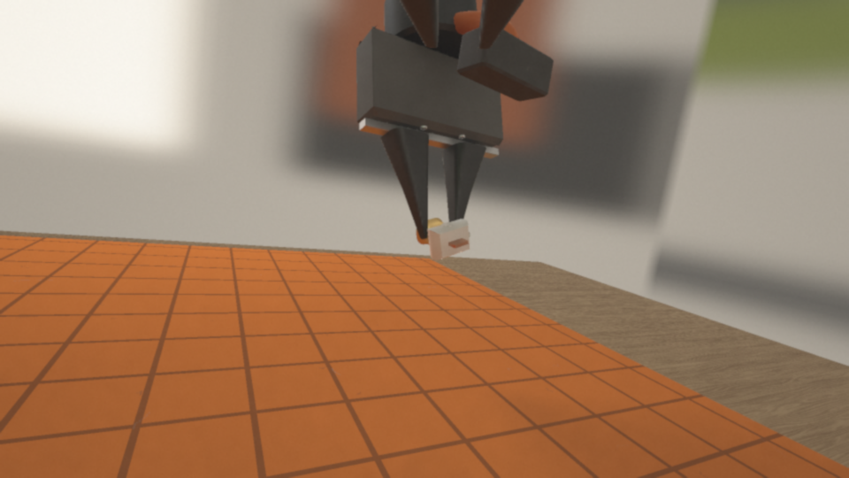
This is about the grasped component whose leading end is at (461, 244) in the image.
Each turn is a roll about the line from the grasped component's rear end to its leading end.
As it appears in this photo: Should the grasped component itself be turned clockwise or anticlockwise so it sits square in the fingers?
Clockwise
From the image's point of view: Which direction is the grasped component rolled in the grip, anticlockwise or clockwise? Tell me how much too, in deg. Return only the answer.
Anticlockwise, 19°
